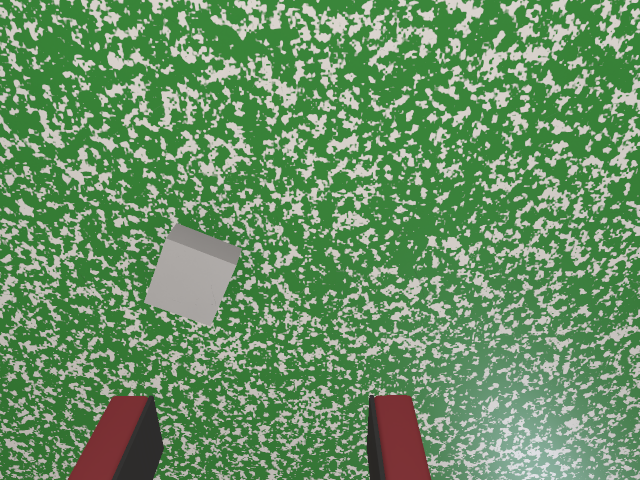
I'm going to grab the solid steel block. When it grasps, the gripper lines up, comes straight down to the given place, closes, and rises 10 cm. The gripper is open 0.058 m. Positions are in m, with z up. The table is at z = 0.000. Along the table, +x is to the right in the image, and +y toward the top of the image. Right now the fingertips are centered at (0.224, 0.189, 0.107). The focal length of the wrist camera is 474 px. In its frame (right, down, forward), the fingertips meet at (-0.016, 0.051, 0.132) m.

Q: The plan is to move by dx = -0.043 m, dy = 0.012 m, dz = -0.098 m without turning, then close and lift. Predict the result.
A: It slips out as the fingers close.

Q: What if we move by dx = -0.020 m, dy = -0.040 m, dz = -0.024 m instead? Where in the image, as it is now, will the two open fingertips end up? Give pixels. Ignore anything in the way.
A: (140, 454) and (301, 453)

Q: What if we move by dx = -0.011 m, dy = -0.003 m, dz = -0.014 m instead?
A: (140, 393) and (328, 392)

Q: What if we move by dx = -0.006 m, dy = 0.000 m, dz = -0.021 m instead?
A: (160, 370) and (342, 369)

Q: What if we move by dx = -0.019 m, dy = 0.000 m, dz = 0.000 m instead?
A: (92, 422) and (301, 421)

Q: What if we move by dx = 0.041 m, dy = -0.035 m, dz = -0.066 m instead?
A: (310, 364) and (444, 364)
